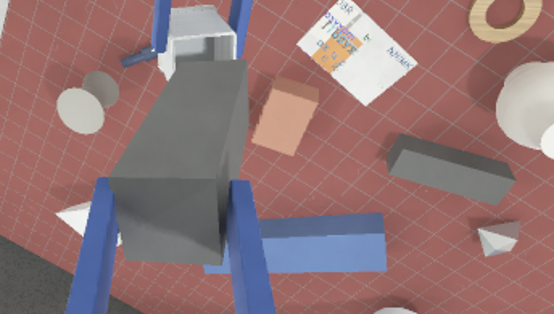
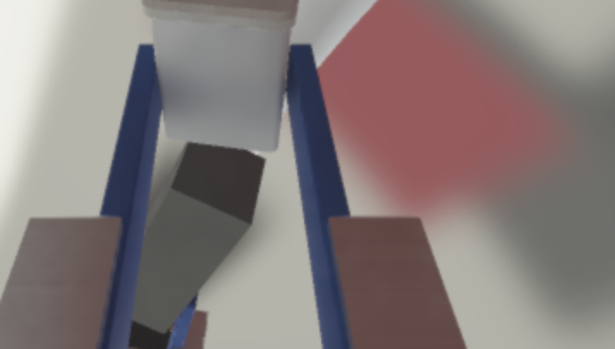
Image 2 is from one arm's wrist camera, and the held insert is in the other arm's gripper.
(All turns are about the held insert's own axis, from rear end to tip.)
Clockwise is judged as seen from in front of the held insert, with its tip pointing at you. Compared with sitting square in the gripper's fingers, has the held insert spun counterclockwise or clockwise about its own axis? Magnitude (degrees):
Clockwise, 7 degrees
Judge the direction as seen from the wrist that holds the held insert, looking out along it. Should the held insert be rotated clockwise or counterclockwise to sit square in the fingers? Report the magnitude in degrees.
Clockwise, 7 degrees
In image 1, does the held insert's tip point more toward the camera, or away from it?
Away
